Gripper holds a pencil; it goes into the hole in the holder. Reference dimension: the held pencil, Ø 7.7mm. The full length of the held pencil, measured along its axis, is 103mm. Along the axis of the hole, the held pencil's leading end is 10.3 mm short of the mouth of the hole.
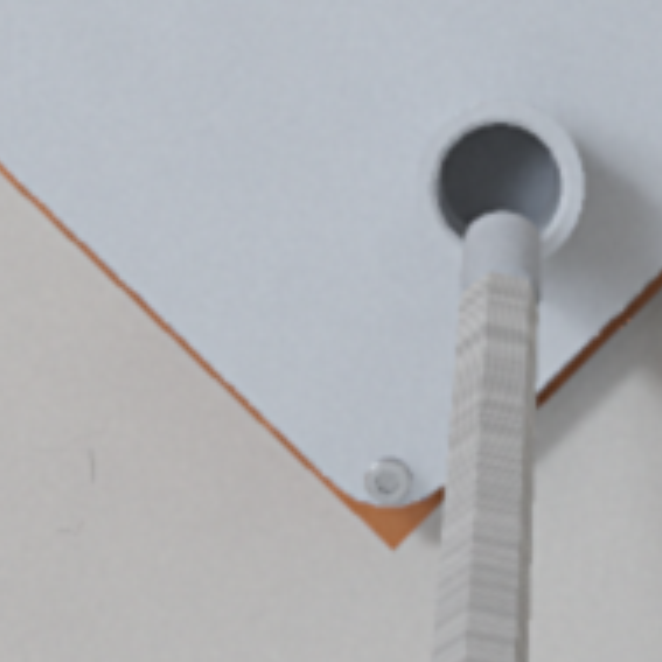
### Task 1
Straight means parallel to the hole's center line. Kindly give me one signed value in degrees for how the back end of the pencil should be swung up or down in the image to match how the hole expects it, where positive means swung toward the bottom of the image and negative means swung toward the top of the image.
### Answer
-31°

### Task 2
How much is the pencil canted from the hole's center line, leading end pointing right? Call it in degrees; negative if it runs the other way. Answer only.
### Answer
+2

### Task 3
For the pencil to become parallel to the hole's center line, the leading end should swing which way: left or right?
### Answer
left

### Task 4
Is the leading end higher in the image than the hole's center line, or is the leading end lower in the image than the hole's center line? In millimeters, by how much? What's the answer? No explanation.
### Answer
lower, 4.4 mm

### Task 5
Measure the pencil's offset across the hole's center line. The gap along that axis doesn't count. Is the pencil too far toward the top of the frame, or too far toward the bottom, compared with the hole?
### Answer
Too far toward the bottom
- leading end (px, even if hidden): (503, 239)
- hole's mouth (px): (499, 188)
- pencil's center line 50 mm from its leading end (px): (483, 607)
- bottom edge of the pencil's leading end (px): (503, 262)
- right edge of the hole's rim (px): (562, 188)
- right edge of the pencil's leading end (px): (532, 239)
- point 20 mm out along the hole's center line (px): (500, 199)
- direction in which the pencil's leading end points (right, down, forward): [0.08, -0.73, 0.68]
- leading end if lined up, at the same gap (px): (499, 194)
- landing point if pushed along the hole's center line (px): (502, 231)
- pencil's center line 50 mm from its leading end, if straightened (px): (508, 295)
